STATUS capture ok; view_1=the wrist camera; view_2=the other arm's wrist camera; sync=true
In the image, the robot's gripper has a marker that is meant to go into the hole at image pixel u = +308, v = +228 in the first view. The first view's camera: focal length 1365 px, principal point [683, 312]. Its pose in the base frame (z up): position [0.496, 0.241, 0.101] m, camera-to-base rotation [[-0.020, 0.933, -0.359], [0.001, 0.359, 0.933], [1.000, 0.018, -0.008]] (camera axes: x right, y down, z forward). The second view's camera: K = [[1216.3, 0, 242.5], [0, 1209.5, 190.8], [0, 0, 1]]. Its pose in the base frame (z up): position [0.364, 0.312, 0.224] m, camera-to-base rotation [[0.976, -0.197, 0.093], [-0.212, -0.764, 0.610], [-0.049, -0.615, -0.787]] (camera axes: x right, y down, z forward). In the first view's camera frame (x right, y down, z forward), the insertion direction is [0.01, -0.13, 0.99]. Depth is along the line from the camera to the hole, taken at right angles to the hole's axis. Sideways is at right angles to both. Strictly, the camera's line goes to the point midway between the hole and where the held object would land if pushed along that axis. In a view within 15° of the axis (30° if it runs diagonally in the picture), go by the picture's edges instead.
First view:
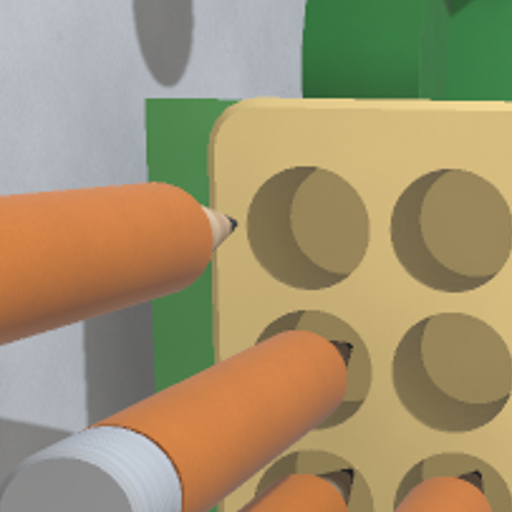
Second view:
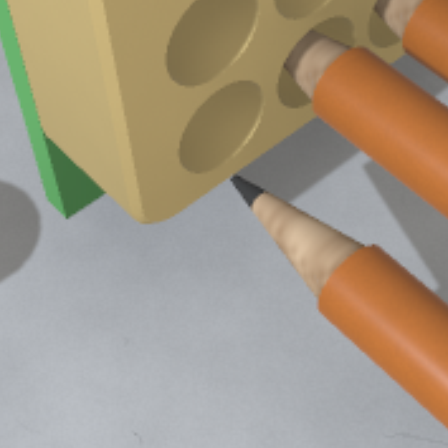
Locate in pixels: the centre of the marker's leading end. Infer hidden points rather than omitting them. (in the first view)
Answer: [233, 223]
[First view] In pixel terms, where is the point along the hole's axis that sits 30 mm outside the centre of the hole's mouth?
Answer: [259, 241]
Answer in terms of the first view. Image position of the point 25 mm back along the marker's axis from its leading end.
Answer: [184, 233]
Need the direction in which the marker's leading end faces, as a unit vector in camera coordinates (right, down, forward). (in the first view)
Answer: [0.01, -0.13, 0.99]
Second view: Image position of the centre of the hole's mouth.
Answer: [222, 127]
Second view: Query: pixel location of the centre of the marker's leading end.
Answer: [233, 177]
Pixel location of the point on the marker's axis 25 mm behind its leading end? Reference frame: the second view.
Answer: [309, 244]
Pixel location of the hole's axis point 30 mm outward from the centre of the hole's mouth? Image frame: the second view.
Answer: [317, 207]
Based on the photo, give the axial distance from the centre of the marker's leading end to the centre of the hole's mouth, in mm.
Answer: 3.7 mm
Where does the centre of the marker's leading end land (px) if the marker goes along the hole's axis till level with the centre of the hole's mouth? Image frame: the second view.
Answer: [222, 168]
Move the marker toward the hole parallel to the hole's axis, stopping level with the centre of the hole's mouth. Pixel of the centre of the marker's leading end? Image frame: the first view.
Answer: [239, 222]
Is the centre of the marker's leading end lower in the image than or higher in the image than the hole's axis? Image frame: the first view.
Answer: Higher
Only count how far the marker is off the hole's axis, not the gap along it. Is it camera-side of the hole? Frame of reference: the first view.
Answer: No.
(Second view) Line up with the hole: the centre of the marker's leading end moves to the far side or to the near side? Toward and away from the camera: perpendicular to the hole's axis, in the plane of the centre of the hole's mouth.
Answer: Near side
